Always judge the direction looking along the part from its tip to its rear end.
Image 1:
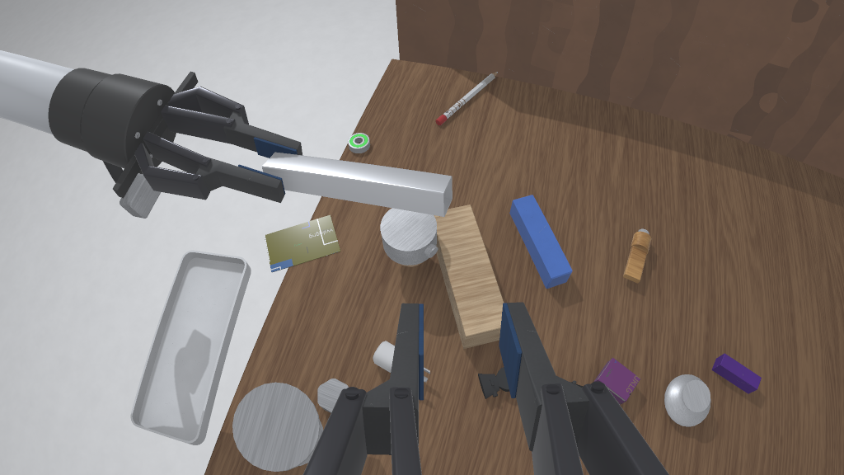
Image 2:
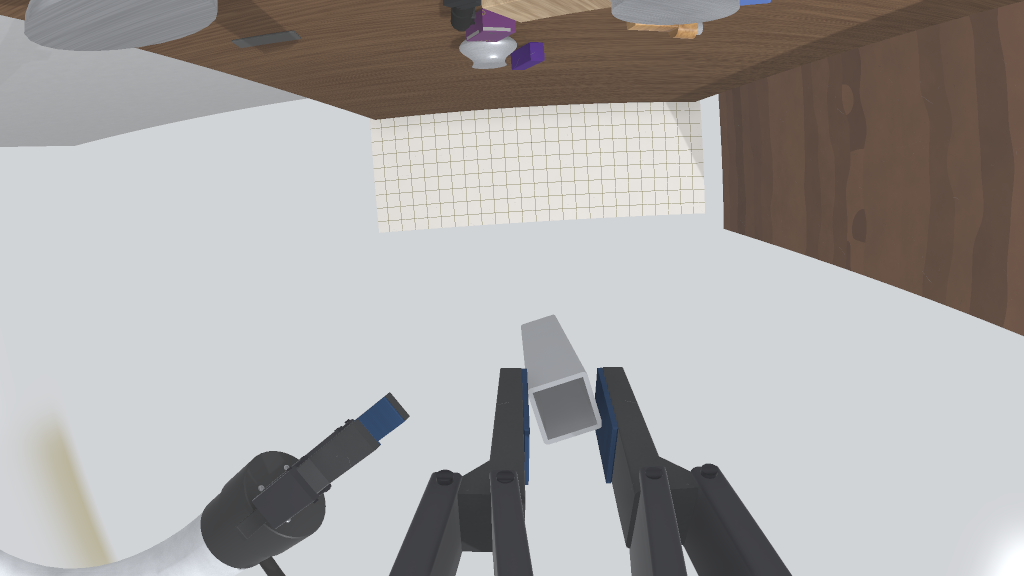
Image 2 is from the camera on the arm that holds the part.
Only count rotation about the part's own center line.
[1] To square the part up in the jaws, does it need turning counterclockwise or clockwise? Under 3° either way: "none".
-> Counterclockwise
